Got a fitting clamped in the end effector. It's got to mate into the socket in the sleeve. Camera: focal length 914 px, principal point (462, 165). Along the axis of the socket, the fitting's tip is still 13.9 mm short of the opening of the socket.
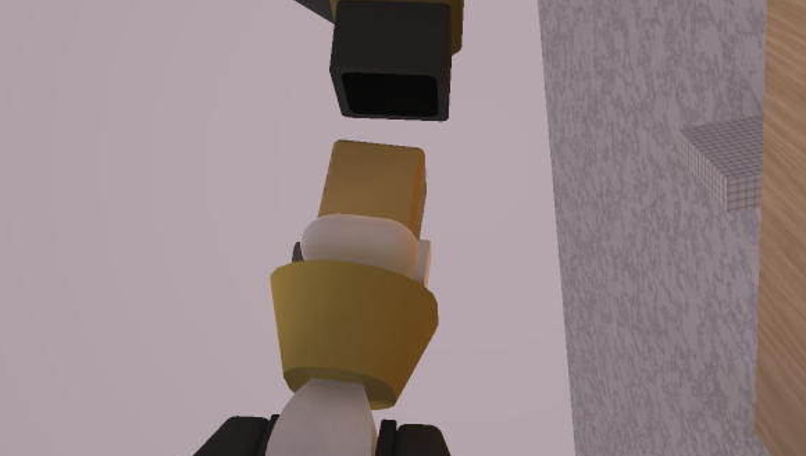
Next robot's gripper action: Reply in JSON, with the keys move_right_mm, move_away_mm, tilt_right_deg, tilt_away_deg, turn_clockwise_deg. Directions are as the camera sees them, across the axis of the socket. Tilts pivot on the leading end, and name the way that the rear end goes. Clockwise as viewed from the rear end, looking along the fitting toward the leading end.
{"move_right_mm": 0.5, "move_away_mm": 6.6, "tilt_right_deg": 5, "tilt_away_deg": 7, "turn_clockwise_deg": 0}
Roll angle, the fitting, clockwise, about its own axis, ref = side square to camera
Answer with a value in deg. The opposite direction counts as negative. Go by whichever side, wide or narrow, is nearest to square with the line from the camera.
-9
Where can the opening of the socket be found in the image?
(391, 95)
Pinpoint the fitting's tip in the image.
(382, 165)
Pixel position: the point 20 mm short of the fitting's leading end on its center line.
(356, 303)
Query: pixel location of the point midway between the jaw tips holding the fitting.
(334, 442)
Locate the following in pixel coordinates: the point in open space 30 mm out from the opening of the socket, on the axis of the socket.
(375, 293)
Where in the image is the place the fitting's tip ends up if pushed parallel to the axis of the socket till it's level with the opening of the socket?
(390, 74)
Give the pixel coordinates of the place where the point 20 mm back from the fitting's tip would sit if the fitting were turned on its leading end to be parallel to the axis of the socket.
(370, 310)
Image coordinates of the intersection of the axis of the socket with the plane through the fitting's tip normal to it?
(384, 182)
